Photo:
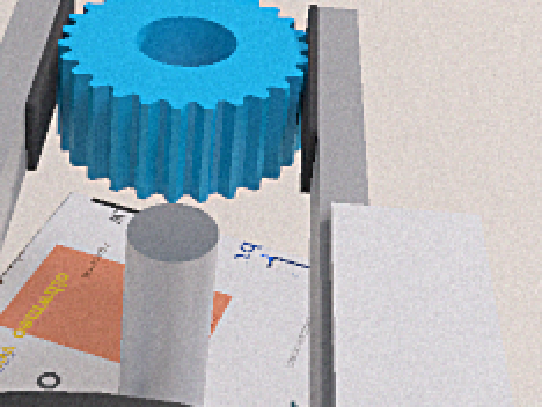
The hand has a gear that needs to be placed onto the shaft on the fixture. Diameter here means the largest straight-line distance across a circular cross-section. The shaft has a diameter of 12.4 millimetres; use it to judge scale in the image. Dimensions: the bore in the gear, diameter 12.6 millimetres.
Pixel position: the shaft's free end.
(173, 231)
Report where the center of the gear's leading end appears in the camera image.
(180, 129)
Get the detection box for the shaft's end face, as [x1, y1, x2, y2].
[126, 203, 219, 262]
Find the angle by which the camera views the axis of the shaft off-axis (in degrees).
51
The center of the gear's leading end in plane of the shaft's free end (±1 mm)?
no
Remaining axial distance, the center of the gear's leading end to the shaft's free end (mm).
16.4 mm
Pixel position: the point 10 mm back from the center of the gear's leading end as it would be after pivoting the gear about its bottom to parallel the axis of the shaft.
(185, 62)
